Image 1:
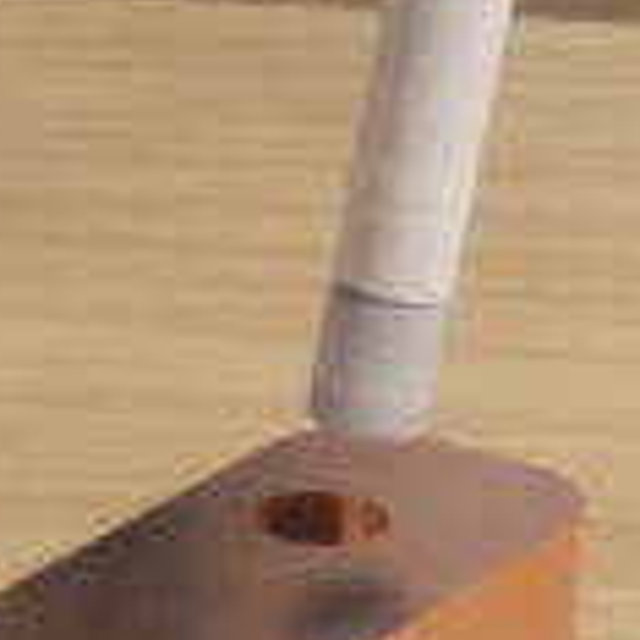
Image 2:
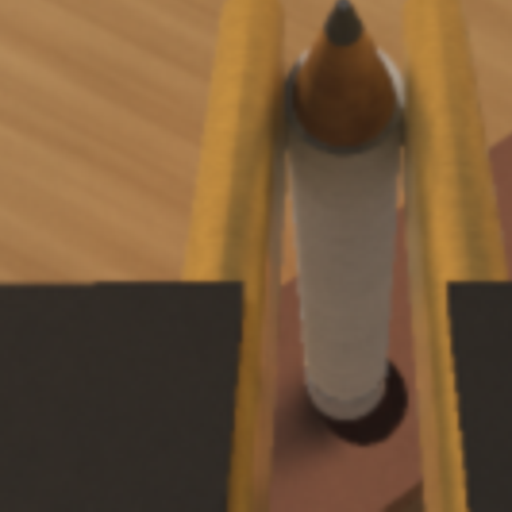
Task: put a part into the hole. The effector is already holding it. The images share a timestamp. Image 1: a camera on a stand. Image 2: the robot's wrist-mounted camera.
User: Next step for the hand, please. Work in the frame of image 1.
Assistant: Tilt the part's back end 8° left and 4° toward the camera, pivoting on its bottom. Shift the part 3 mm left and 1 mm toward the camera. Then push it straight in.
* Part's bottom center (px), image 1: (361, 431)
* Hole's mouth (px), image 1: (319, 518)
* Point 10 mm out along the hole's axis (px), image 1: (325, 389)
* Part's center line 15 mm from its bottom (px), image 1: (401, 233)
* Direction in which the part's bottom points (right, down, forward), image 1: [-0.20, 0.90, 0.38]
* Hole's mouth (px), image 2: (362, 397)
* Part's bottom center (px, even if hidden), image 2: (345, 379)
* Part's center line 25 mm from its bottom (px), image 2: (345, 325)
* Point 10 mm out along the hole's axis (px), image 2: (377, 377)
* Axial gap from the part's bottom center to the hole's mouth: 7 mm
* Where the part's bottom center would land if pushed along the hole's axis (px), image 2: (337, 392)
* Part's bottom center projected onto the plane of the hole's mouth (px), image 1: (357, 515)
